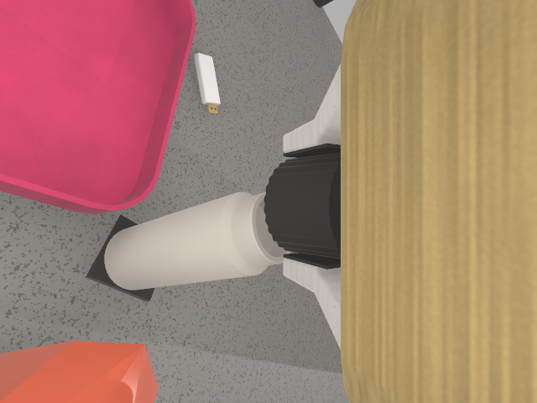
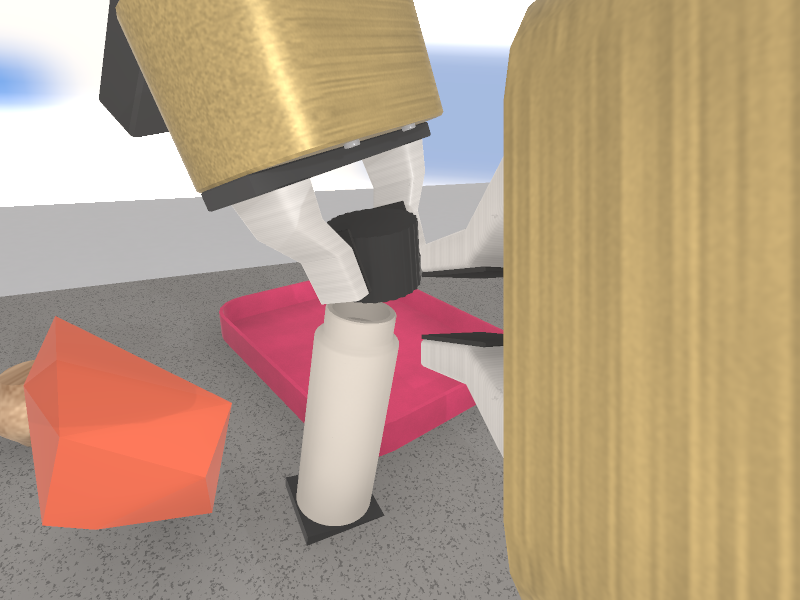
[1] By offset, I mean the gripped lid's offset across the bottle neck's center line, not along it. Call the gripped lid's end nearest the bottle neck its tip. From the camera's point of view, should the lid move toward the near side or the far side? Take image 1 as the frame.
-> Toward the near side.
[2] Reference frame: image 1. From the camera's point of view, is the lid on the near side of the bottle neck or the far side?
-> The far side.
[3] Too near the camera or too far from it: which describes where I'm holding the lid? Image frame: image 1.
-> Too far from it.
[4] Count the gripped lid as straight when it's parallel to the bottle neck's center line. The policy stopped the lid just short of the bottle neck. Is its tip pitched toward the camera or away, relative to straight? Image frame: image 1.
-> Its tip is pitched away from the camera.
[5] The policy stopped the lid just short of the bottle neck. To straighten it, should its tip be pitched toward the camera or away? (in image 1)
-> Its tip should be pitched toward the camera.
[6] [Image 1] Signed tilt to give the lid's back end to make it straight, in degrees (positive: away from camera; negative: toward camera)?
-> +9°
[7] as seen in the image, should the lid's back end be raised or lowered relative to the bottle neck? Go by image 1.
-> it should be raised.
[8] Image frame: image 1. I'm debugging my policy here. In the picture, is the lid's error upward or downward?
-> Upward
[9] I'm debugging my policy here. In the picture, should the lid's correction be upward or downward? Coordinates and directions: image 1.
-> Downward
